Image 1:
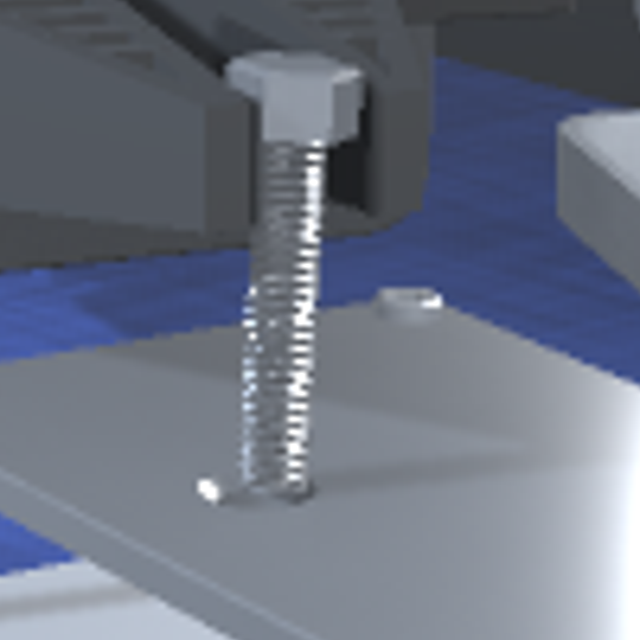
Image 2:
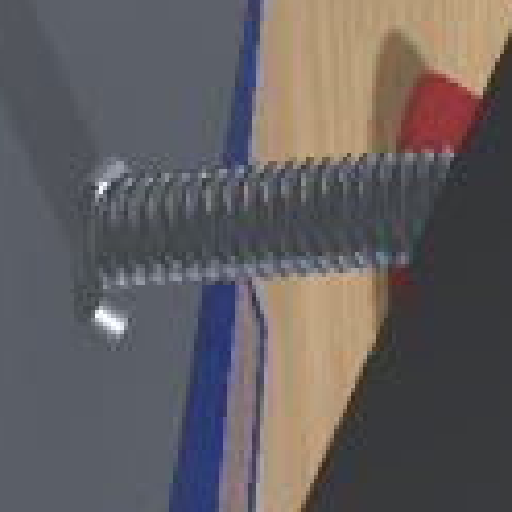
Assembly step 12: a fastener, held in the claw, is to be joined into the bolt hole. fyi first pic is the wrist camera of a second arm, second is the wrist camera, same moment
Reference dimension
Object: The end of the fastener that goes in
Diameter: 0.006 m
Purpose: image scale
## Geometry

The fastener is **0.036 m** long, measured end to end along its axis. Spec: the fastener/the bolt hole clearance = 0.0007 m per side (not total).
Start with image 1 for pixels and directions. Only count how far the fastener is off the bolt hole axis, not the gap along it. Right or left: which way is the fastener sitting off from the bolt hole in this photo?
right
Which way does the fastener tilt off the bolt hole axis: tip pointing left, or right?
left
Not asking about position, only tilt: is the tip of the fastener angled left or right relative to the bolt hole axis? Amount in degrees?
left, 3°
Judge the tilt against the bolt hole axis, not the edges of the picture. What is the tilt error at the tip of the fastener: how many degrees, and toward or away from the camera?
2° toward the camera
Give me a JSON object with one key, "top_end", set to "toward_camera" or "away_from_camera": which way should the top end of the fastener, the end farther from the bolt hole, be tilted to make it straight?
{"top_end": "toward_camera"}
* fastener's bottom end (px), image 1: (273, 485)
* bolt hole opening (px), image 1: (258, 489)
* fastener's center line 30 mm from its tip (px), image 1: (291, 137)
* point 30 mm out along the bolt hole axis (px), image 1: (257, 143)
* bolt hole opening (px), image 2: (107, 250)
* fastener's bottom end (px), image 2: (106, 234)
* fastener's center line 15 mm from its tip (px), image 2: (382, 209)
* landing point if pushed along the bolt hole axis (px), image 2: (101, 234)
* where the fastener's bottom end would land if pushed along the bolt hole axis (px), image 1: (273, 488)
